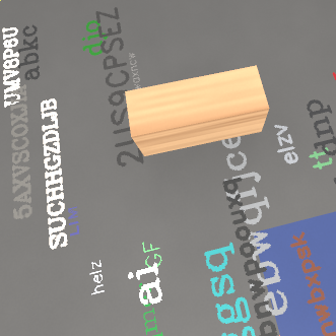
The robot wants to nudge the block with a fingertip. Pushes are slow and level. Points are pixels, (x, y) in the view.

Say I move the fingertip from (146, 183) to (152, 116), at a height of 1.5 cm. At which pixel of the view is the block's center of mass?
(197, 113)

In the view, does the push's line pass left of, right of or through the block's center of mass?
Left of it

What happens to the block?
It slides, and turns clockwise by about 35° (seen from above).
